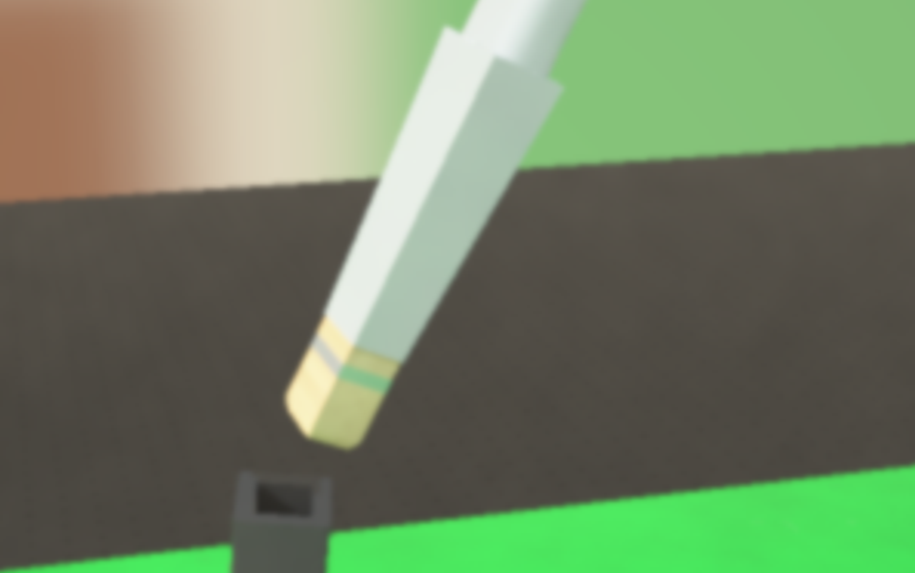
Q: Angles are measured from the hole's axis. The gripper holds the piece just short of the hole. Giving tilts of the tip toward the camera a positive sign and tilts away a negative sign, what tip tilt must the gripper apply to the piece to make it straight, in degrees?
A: -3.9°
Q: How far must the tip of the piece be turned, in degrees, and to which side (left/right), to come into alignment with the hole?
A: 20.9 degrees, right
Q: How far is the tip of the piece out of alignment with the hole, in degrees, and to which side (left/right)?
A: 20.9 degrees, left
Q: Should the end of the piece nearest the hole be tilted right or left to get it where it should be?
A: right
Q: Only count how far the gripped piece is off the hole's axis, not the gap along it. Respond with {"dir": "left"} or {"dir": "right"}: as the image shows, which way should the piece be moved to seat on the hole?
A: {"dir": "left"}
